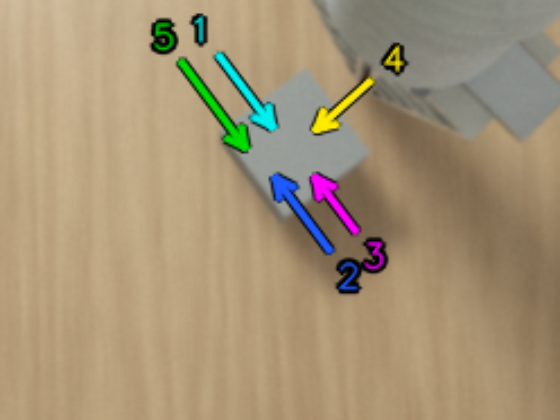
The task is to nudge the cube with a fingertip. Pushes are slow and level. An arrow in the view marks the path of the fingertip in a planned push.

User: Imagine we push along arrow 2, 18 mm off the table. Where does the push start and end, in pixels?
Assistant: From [329, 250] to [275, 178]

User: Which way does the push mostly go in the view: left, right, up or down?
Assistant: up

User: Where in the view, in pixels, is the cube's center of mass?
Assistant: [292, 148]

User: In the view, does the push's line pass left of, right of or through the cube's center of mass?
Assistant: Left of it

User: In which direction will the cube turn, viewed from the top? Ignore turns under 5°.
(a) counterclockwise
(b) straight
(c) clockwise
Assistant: c
